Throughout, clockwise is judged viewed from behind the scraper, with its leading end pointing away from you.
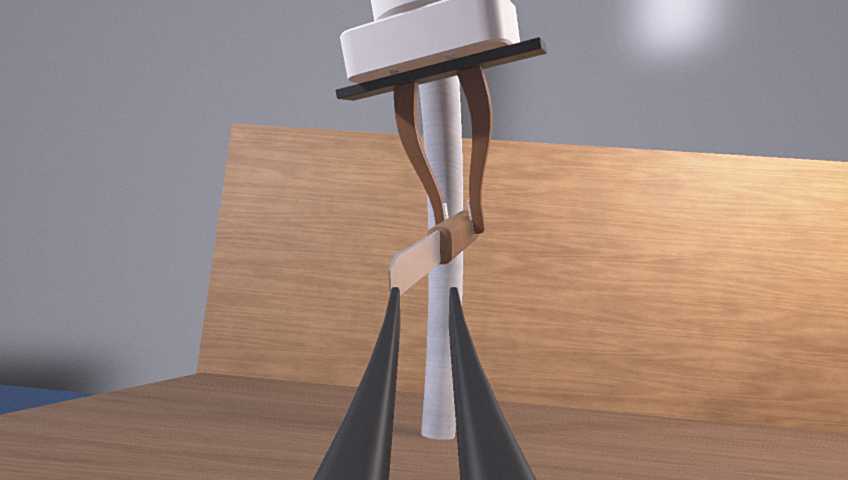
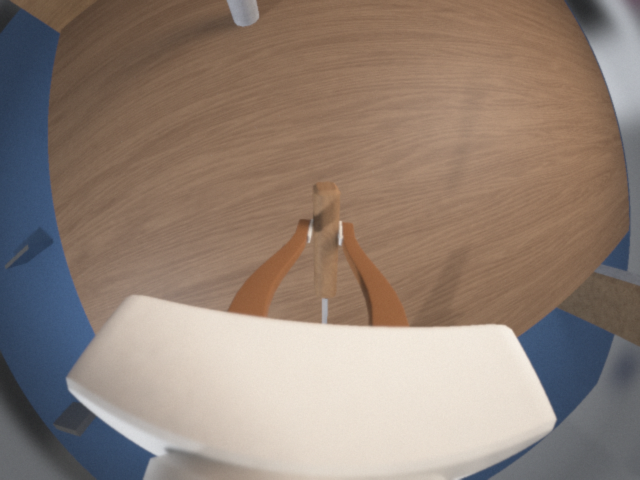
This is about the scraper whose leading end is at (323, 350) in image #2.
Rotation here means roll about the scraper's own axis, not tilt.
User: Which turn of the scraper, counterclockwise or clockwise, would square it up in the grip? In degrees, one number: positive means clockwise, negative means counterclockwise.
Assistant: 8.5

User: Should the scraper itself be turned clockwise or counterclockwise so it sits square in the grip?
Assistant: clockwise
